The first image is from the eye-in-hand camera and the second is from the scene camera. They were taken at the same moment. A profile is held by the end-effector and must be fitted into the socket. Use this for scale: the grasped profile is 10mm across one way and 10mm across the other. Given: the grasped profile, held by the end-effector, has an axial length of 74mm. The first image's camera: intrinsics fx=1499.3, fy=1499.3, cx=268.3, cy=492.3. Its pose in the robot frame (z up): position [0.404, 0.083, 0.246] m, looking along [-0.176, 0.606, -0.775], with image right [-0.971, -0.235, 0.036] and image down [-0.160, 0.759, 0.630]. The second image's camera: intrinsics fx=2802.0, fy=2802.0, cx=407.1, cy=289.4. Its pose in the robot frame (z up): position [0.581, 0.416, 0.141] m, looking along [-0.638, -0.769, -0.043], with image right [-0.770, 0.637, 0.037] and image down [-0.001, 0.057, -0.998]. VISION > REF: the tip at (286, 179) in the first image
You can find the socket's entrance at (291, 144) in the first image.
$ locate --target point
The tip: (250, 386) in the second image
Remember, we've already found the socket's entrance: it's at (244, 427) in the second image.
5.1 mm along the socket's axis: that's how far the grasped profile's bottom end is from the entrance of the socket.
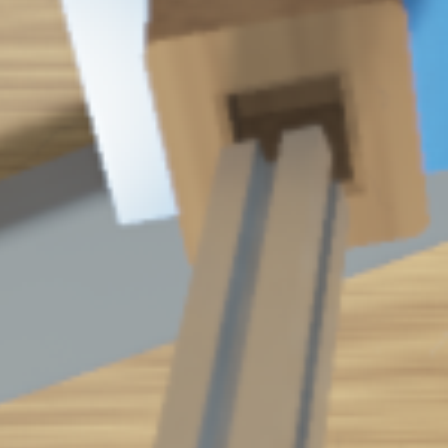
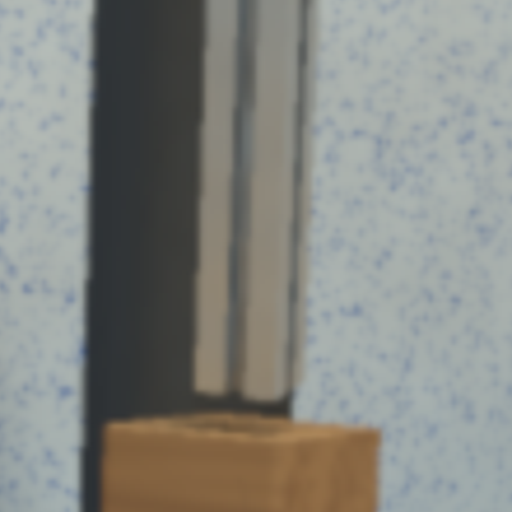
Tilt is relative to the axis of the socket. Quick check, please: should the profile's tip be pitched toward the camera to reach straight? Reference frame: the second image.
Yes

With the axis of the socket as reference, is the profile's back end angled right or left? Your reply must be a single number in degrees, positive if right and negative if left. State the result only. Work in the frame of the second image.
0

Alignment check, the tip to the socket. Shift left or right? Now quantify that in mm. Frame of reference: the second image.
Left, 0.5 mm

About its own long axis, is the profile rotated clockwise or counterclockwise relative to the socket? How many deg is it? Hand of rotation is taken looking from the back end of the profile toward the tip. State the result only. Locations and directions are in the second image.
Counterclockwise, 9°

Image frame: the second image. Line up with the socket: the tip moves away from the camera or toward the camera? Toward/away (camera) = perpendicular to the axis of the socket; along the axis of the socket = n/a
Away
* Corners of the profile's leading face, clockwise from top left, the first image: (220, 147), (320, 124), (350, 211), (254, 231)
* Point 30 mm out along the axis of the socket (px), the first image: (308, 307)
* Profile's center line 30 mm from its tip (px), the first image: (251, 387)
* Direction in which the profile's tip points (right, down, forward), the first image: [0.10, -0.71, 0.69]
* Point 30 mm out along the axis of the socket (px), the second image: (253, 177)
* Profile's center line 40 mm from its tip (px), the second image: (262, 53)
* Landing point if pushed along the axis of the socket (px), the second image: (248, 428)
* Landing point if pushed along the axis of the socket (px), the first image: (283, 155)
